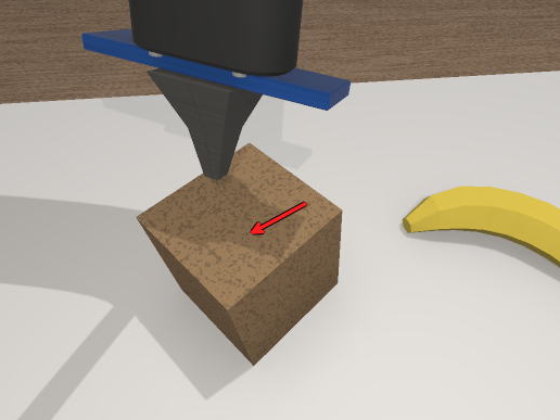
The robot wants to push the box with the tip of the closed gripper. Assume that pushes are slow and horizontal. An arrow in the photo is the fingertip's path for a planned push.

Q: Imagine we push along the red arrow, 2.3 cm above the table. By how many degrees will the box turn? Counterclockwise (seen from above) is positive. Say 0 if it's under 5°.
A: 22
